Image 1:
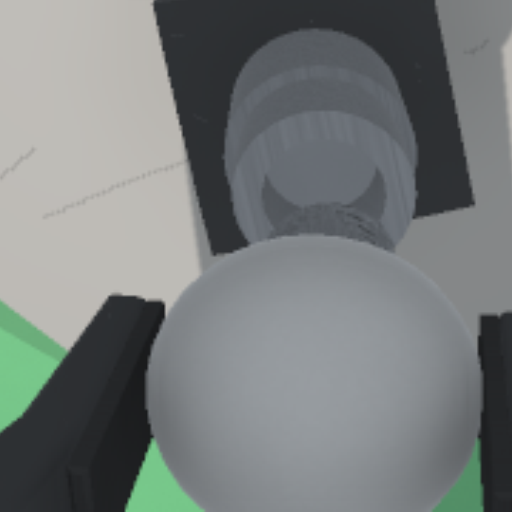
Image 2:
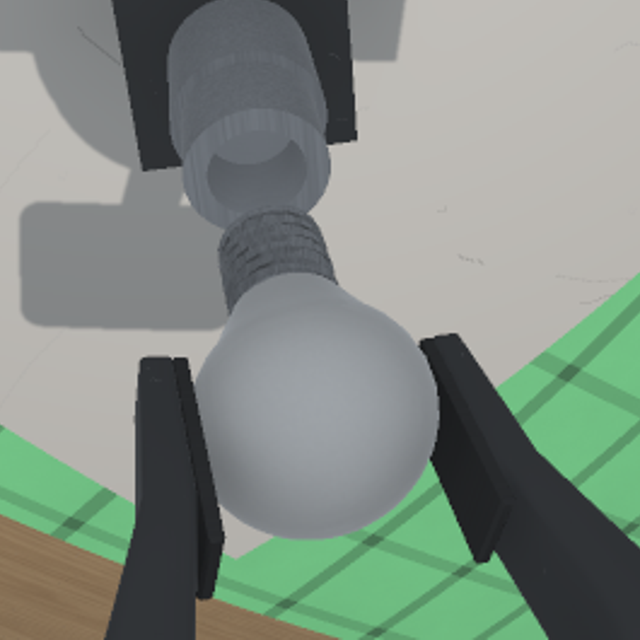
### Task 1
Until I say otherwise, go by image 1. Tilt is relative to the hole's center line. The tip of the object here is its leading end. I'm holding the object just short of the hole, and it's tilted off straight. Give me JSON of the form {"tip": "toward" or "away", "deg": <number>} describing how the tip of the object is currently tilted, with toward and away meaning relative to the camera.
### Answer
{"tip": "away", "deg": 2.3}

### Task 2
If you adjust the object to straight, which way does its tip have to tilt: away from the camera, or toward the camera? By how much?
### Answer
Toward the camera, 2.3 degrees

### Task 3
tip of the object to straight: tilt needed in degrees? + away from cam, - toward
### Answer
-2.3°

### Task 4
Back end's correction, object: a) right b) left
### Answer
a

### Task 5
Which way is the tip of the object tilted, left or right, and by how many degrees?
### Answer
Right, 4.3 degrees

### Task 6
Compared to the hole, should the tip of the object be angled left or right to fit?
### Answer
Left.

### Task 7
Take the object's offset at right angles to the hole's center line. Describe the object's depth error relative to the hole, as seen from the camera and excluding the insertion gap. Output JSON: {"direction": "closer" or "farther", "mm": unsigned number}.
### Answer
{"direction": "farther", "mm": 1}

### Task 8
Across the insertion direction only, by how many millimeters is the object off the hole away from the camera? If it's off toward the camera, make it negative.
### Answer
+1 mm
